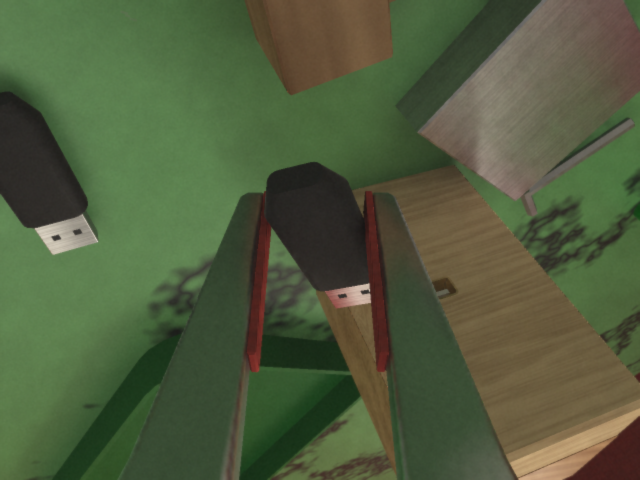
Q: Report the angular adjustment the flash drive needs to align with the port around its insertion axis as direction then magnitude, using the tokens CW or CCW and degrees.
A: CCW 20
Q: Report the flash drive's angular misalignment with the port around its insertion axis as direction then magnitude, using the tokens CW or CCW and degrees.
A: CW 20
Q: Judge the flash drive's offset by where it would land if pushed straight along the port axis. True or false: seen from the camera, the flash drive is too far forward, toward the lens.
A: True
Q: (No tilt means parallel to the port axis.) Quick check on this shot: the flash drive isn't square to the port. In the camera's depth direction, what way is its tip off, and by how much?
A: Away from the camera, 12°
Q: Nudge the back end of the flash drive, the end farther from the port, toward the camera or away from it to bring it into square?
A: Away from it
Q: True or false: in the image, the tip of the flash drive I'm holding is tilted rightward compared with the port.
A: True
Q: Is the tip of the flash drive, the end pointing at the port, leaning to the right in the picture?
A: Yes
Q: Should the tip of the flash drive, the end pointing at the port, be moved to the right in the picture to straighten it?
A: No
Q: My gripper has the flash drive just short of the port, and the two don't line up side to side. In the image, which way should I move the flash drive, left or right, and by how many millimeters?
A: Right, 17.2 mm
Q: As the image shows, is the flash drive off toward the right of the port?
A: No
